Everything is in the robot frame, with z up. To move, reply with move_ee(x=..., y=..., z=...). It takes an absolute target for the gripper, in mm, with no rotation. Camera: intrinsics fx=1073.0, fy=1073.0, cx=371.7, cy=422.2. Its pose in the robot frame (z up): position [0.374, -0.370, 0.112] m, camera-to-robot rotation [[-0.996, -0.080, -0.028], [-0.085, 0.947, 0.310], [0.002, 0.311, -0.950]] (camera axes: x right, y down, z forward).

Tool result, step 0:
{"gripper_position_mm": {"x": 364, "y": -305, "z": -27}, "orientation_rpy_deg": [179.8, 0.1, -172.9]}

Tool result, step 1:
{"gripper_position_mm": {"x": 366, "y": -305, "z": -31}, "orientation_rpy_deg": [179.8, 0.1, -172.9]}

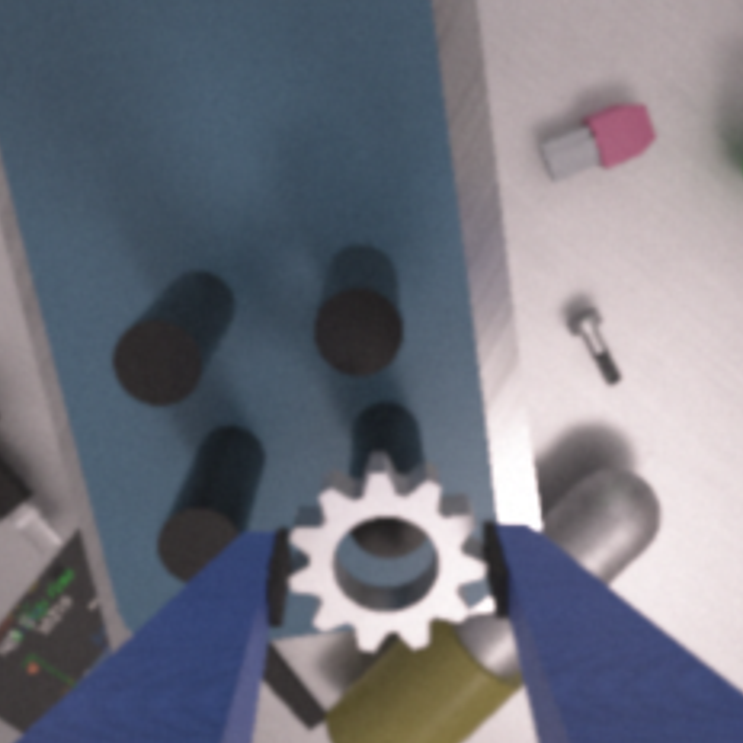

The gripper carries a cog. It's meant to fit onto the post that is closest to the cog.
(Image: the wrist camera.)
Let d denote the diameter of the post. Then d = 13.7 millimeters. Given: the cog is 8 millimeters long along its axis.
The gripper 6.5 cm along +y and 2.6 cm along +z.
move_ee(x=366, y=-240, z=-5)

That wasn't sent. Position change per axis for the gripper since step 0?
{"x": 2, "y": 0, "z": -4}

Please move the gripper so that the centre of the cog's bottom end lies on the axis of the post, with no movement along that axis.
move_ee(x=365, y=-303, z=-31)
